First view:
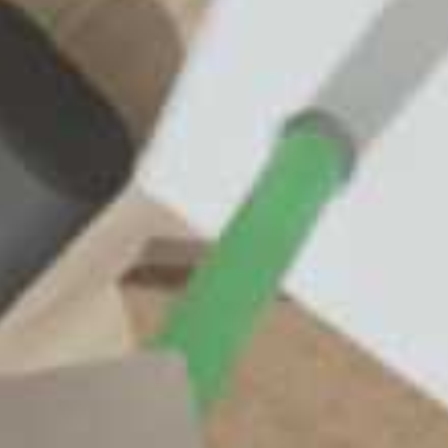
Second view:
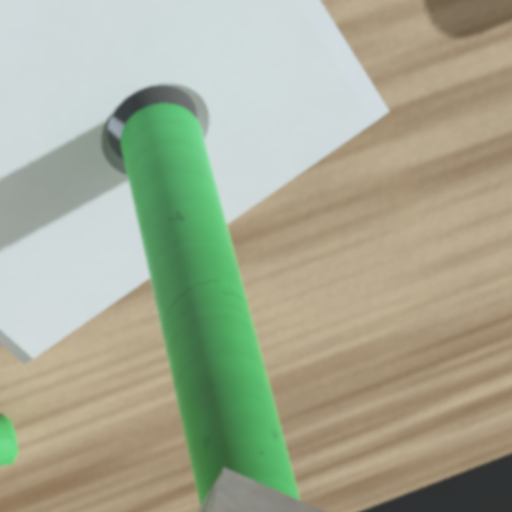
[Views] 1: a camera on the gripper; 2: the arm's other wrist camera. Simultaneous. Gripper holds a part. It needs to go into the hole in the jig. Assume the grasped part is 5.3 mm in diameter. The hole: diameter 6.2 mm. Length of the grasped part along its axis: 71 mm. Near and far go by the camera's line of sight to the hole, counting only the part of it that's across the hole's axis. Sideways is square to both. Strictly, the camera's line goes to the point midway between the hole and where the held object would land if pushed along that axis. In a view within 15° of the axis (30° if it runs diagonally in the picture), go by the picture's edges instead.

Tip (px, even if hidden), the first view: (310, 161)
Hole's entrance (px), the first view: (313, 154)
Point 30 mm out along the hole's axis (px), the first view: (87, 382)
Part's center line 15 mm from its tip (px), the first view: (246, 266)
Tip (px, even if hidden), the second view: (160, 133)
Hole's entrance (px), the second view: (155, 131)
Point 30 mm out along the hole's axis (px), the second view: (329, 467)
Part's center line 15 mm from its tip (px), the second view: (197, 284)
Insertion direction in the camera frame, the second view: [-0.38, -0.79, 0.49]
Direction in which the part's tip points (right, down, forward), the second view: [-0.21, -0.78, 0.59]
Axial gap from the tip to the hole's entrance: 0.6 mm
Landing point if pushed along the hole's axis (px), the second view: (157, 128)
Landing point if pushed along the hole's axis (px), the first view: (313, 157)
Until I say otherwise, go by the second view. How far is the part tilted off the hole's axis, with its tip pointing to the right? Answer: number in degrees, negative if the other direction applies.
+8.5
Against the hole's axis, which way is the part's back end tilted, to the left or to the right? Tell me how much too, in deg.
Left, 8.5°
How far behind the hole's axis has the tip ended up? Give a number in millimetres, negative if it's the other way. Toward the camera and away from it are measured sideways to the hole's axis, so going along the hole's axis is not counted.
-0.2
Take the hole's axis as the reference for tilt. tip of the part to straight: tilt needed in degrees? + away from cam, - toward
-7.7°
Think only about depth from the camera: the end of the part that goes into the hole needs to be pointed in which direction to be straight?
Toward the camera
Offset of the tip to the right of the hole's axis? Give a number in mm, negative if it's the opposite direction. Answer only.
+0.2
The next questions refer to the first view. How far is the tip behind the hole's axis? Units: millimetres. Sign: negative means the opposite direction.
+0.2
